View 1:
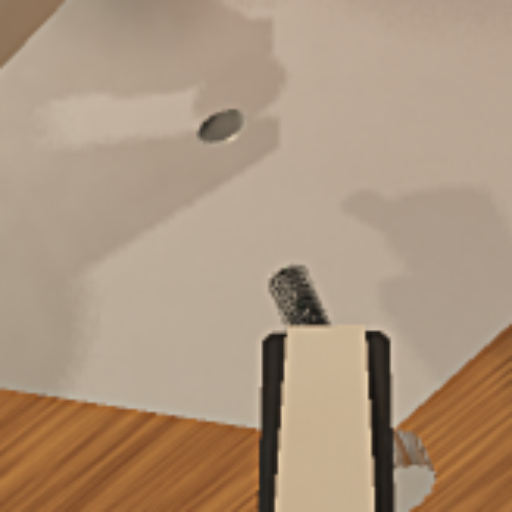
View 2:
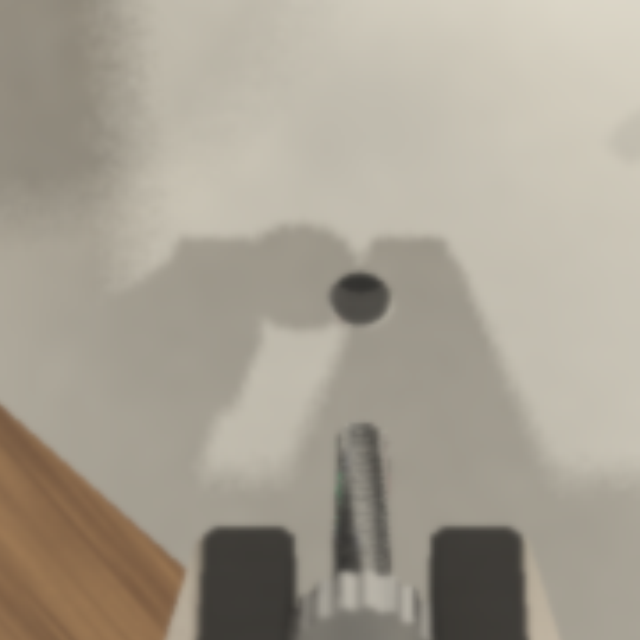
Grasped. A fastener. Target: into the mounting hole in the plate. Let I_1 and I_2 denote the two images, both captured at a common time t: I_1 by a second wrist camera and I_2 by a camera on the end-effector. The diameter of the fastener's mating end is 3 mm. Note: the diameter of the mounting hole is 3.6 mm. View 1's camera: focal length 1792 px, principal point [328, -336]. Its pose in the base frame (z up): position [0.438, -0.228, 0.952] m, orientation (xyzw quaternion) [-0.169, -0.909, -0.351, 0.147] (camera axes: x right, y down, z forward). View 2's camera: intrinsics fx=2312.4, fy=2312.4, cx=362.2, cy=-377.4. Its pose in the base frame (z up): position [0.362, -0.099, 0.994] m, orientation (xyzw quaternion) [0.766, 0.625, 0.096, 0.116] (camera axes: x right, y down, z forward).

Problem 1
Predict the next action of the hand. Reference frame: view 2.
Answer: It's lined up and straight, so push it straight in.
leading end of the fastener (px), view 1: [286, 276]
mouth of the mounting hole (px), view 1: [222, 128]
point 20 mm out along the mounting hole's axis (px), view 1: [326, 361]
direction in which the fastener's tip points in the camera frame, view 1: [-0.38, -0.59, 0.71]
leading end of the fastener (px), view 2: [361, 442]
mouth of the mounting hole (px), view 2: [360, 301]
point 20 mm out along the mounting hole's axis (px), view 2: [360, 526]
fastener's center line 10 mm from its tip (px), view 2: [361, 570]
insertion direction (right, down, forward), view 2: [0.00, -0.30, 0.95]
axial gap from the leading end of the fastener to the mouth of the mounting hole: 13.2 mm
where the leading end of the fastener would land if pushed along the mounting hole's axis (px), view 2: [361, 302]
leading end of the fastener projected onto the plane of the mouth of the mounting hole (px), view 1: [221, 129]
